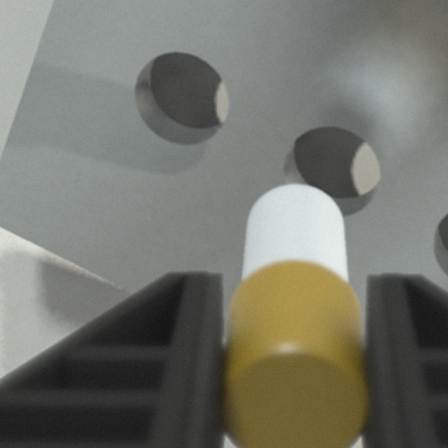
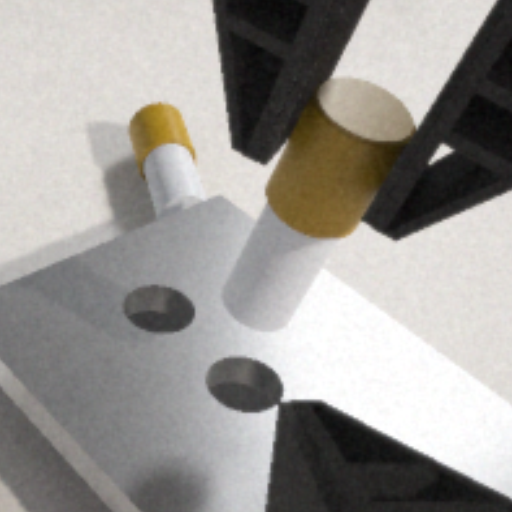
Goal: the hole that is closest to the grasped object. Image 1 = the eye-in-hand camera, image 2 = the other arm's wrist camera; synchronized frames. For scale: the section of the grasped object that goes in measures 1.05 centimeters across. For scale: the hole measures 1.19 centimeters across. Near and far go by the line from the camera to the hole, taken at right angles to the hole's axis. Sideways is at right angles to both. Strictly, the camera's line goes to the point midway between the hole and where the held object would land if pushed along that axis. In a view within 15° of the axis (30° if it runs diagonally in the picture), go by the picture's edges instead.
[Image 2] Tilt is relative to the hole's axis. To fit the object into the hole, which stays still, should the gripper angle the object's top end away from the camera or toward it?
Angle the top end 3.6 degrees away from the camera.
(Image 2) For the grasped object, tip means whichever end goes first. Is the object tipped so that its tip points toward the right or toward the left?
Its tip points toward the left.
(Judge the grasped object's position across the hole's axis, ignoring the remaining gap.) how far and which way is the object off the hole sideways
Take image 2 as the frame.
1 mm left
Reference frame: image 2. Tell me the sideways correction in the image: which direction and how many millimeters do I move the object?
Right, 1 mm
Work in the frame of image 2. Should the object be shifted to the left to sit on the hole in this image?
No
